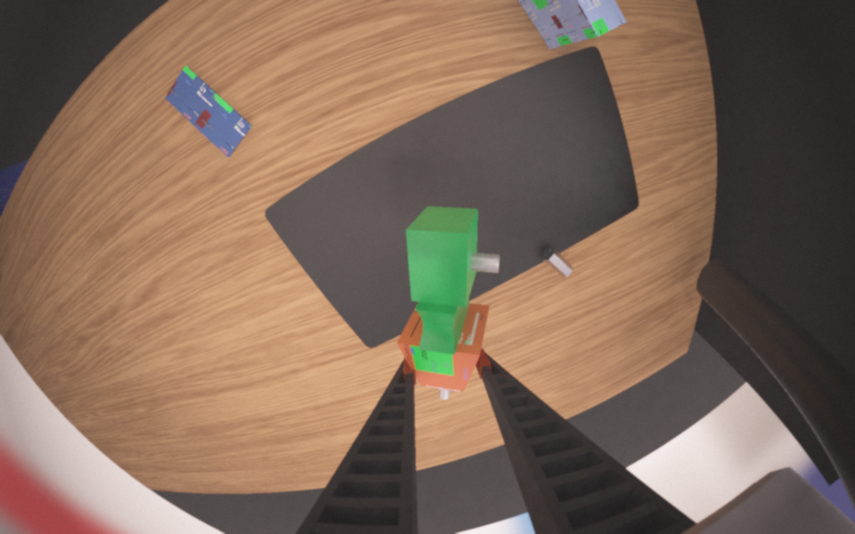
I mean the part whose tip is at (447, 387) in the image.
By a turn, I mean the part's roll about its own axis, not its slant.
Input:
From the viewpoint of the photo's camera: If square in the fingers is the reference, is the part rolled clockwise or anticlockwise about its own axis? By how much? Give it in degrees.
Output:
Clockwise, 18.6°
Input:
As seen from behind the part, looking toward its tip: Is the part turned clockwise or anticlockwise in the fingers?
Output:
Clockwise
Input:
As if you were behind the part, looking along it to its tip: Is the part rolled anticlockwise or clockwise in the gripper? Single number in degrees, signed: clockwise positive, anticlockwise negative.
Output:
18.6
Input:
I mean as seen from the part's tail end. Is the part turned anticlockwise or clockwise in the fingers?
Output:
Clockwise
